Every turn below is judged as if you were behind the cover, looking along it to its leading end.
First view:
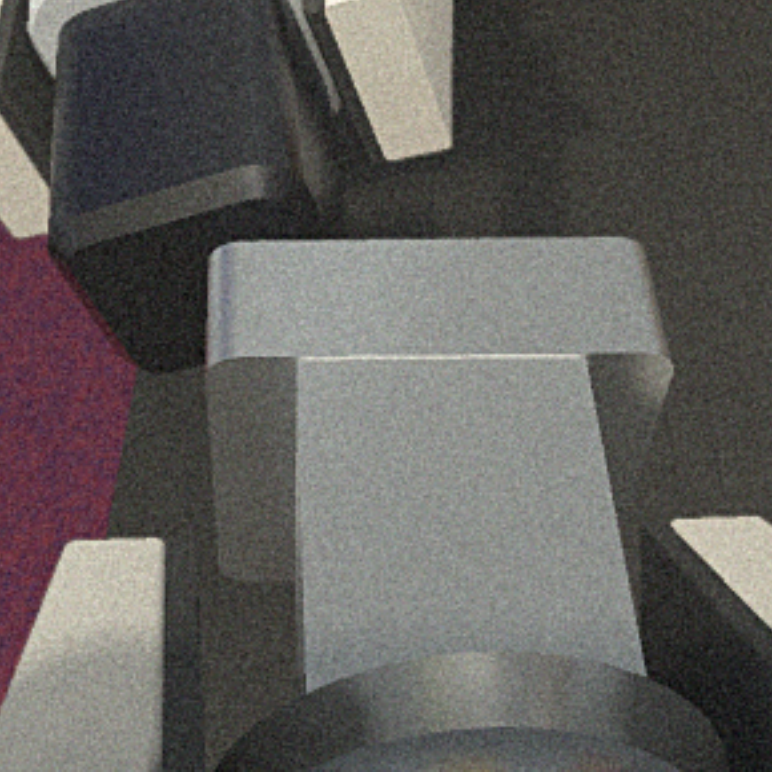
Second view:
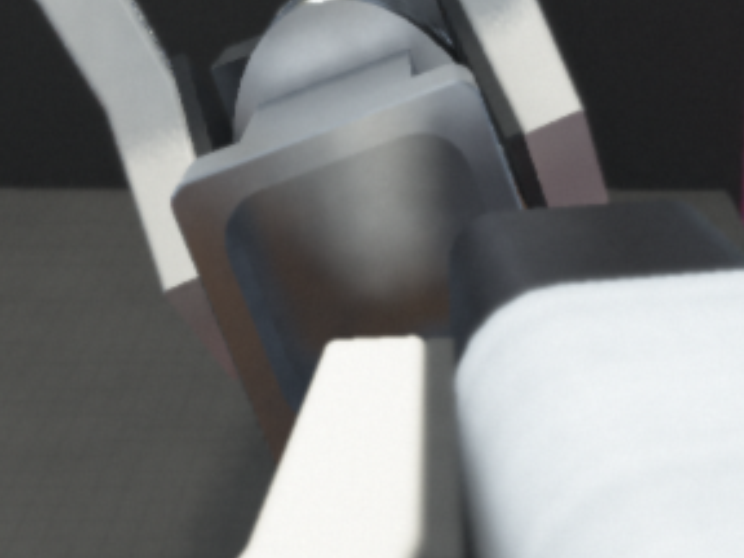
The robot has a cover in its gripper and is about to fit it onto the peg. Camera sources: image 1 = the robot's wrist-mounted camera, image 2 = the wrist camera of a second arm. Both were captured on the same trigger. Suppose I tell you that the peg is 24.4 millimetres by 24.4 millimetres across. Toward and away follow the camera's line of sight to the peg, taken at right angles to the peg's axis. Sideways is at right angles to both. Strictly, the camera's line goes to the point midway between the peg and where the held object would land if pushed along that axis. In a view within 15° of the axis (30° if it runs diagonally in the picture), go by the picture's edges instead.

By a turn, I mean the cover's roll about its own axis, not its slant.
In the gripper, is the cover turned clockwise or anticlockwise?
anticlockwise
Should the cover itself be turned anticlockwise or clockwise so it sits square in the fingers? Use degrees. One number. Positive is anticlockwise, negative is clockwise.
-2
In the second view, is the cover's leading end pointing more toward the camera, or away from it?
toward
